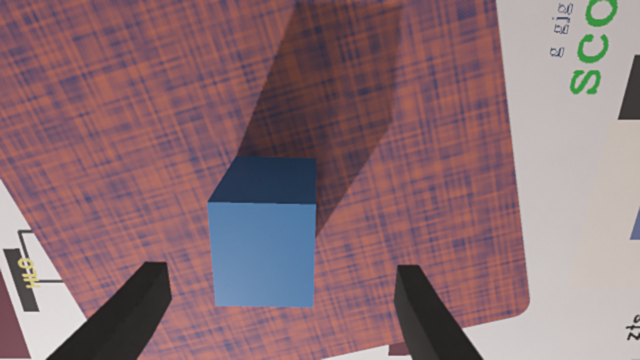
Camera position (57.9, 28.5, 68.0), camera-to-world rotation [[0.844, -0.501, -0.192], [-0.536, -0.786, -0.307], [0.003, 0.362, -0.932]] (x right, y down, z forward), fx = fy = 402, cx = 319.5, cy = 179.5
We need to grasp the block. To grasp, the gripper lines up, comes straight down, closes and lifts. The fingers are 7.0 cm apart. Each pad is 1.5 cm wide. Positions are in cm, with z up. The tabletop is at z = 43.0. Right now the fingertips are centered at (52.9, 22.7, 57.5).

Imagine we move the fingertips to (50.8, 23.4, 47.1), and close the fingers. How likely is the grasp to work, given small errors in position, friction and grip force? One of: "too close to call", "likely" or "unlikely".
likely

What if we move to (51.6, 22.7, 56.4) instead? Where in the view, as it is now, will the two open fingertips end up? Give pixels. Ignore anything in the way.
(151, 279) and (355, 282)

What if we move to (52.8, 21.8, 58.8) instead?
(170, 333) and (413, 336)

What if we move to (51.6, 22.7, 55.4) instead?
(161, 263) and (352, 265)

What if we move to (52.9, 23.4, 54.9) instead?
(182, 225) and (373, 228)

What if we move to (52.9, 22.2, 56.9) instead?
(187, 282) and (400, 285)

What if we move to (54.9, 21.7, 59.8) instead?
(224, 330) and (497, 333)

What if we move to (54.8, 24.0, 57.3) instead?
(194, 219) and (430, 222)
